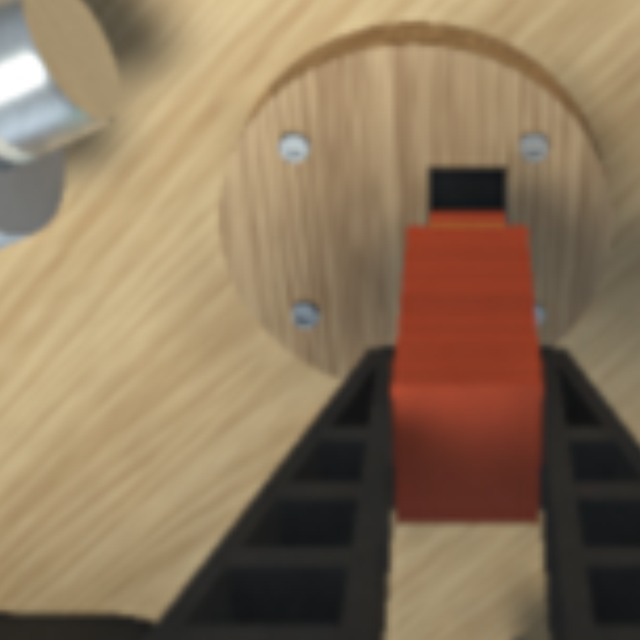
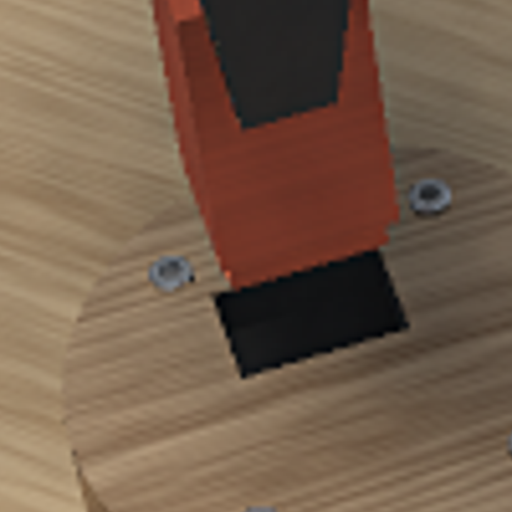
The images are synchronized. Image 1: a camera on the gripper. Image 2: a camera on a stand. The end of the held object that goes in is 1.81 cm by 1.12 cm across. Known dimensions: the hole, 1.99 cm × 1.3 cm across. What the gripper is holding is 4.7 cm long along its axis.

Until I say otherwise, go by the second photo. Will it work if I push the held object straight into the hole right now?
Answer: Yes. It's lined up and straight, so push it straight in.
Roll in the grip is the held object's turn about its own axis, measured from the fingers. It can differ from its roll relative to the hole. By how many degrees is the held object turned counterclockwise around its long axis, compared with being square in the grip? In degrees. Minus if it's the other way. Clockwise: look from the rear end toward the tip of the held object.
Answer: 0
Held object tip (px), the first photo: (467, 261)
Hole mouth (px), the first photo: (467, 220)
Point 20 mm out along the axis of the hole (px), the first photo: (467, 282)
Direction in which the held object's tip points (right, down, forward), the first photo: [0.00, -0.42, 0.91]
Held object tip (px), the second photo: (297, 232)
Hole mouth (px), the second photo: (310, 311)
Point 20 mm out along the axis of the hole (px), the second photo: (290, 195)
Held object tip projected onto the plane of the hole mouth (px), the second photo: (310, 311)
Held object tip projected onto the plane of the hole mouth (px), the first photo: (467, 220)
